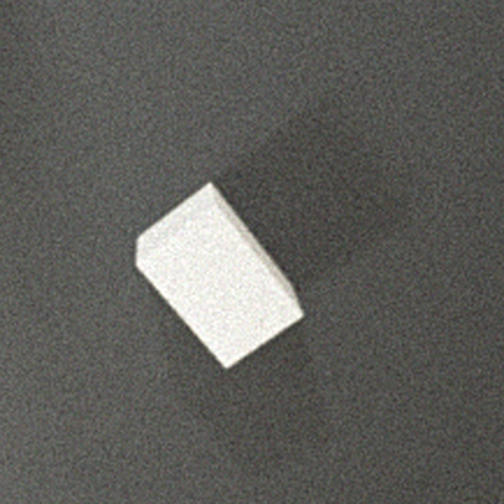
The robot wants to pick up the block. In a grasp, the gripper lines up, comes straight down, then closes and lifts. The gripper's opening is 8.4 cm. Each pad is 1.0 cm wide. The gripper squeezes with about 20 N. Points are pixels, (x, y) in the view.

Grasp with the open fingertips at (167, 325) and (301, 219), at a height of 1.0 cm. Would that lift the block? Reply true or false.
true
